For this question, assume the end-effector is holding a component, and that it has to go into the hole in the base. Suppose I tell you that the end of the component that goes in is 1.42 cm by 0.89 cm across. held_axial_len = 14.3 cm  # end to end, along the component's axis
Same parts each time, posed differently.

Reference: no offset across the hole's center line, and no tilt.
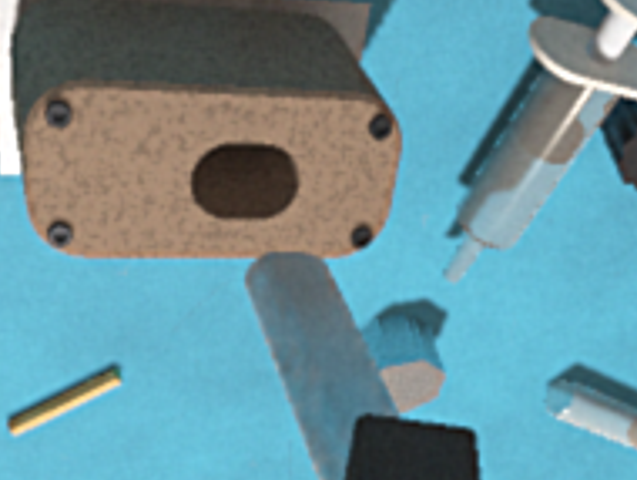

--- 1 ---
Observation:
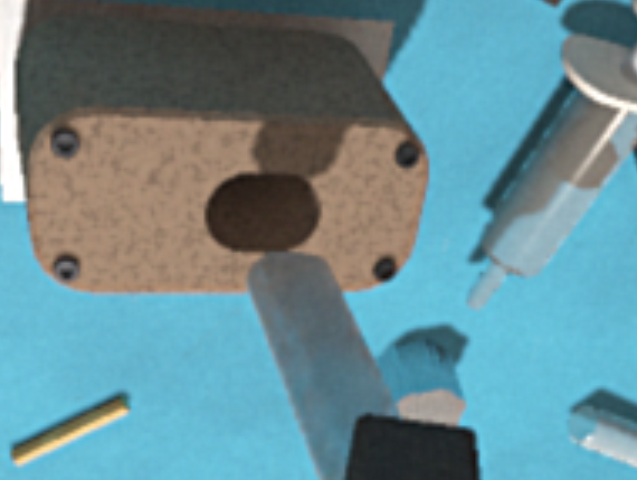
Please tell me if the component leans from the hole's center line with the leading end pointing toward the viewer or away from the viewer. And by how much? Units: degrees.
0°
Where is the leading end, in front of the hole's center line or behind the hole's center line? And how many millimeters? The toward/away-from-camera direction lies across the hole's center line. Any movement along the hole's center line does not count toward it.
behind, 2.4 mm
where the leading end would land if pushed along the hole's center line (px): [266, 226]
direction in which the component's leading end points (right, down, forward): [-0.28, -0.67, 0.69]

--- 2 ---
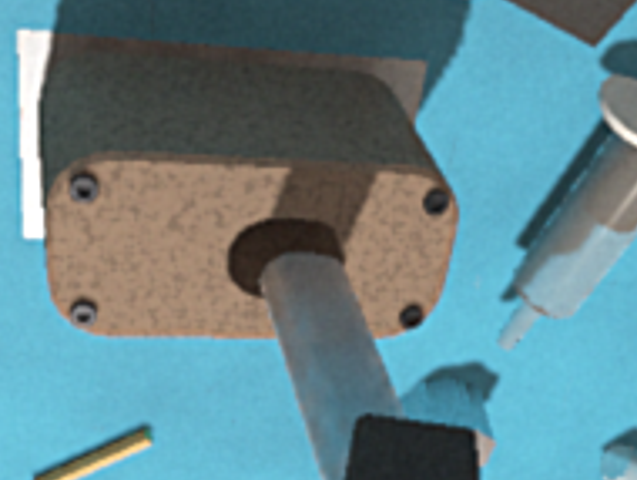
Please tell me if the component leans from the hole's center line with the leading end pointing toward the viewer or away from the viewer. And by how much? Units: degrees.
0°
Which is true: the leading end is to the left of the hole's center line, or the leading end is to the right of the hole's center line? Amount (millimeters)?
right, 1.4 mm
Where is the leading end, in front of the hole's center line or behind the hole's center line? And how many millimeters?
behind, 1.0 mm
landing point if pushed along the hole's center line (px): [297, 261]
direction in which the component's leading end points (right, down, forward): [-0.23, -0.67, 0.71]

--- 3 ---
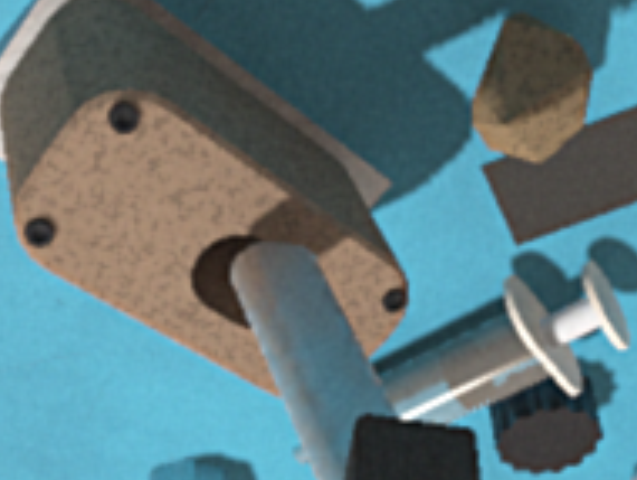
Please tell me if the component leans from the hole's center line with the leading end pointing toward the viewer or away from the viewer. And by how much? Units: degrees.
toward, 2°
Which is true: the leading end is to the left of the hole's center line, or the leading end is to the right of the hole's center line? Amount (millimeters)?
right, 4.6 mm
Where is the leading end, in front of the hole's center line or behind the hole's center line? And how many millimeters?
in front, 3.9 mm
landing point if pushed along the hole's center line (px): [267, 253]
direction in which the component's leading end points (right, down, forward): [-0.31, -0.68, 0.66]

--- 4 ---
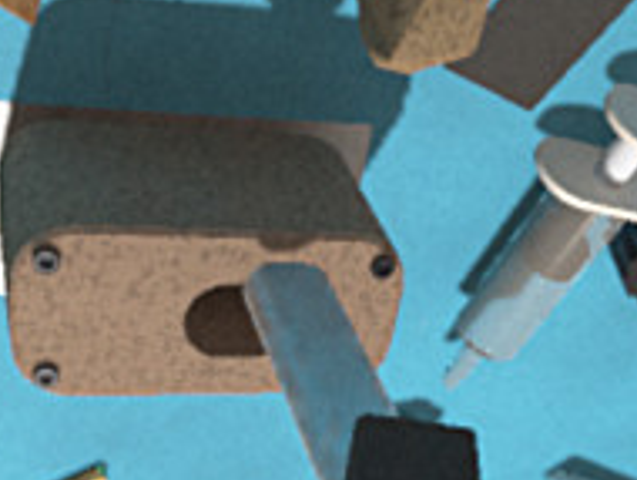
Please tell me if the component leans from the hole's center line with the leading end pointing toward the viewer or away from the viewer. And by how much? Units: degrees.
away, 2°
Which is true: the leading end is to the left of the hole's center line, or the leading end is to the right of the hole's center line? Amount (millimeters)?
right, 9.1 mm
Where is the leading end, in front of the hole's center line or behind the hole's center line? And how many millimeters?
in front, 9.1 mm
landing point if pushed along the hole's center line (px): [274, 259]
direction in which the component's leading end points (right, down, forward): [-0.28, -0.65, 0.71]

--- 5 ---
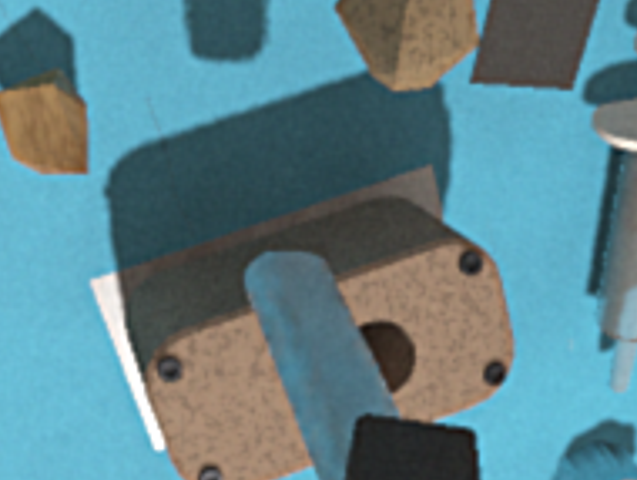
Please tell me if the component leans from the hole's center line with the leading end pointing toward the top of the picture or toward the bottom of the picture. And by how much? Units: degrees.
up, 16°
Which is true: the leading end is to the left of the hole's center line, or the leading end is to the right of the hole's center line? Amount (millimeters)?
left, 15.7 mm
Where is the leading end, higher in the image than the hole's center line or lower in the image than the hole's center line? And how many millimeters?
higher, 20.9 mm
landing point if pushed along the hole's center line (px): [272, 254]
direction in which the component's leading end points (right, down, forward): [-0.28, -0.67, 0.69]

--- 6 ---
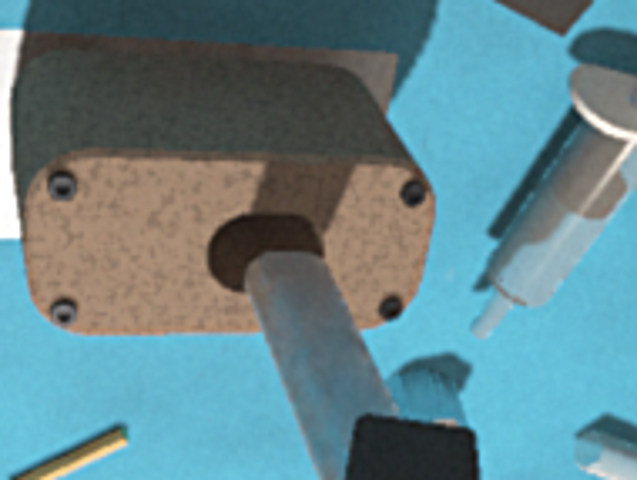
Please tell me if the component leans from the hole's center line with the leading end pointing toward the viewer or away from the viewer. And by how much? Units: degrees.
0°
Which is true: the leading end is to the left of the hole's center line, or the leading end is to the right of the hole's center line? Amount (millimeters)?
right, 1.6 mm
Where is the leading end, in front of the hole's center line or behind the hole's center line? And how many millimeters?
behind, 0.7 mm
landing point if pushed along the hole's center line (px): [276, 253]
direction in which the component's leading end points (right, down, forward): [-0.28, -0.67, 0.69]

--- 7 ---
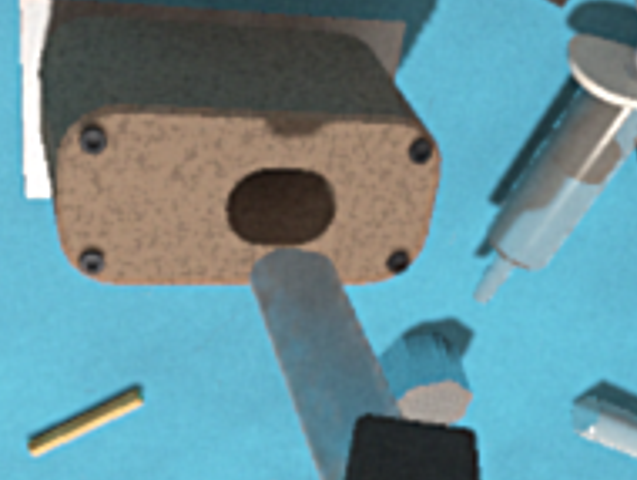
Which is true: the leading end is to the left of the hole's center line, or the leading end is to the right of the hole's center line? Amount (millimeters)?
left, 3.0 mm
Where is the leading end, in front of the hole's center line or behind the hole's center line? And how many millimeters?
in front, 1.9 mm
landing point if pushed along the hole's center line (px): [262, 206]
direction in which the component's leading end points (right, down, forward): [-0.27, -0.67, 0.69]
